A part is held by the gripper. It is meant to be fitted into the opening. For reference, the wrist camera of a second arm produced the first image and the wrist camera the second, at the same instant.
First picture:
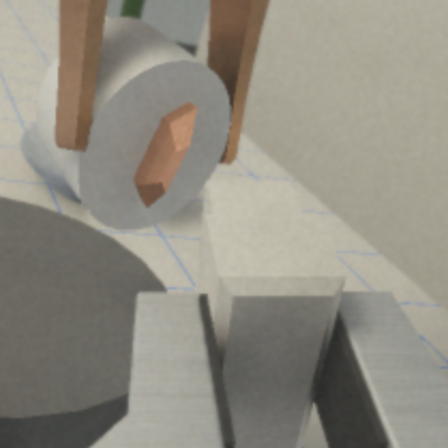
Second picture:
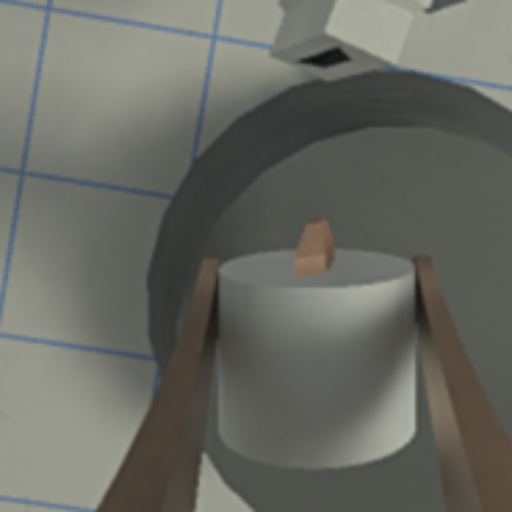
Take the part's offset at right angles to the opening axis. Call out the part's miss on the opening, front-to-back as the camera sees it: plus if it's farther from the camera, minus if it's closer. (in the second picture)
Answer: +1.4 mm
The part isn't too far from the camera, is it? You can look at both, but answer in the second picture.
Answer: Yes, it is.
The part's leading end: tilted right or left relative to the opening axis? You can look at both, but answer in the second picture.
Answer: left
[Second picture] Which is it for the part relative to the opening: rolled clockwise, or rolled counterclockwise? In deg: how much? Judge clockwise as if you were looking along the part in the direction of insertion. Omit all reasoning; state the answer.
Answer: 26° counterclockwise
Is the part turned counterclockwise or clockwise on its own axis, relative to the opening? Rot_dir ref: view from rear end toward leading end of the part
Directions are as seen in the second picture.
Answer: counterclockwise
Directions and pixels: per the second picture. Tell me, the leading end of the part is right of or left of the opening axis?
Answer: right
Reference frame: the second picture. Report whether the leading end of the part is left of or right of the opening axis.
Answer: right
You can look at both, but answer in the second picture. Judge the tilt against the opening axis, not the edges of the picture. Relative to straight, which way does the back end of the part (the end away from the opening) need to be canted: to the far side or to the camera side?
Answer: Camera side
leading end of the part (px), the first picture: (173, 168)
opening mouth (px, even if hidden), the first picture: (236, 261)
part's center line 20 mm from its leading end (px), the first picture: (129, 122)
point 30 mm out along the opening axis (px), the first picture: (210, 158)
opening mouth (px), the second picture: (326, 59)
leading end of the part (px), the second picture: (317, 220)
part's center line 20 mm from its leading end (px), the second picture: (317, 345)
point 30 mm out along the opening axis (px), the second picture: (263, 232)
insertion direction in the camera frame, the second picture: [0.34, -0.92, 0.18]
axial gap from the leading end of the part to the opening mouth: 25.3 mm
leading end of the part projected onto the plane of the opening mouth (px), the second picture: (368, 76)
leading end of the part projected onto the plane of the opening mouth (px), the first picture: (188, 257)
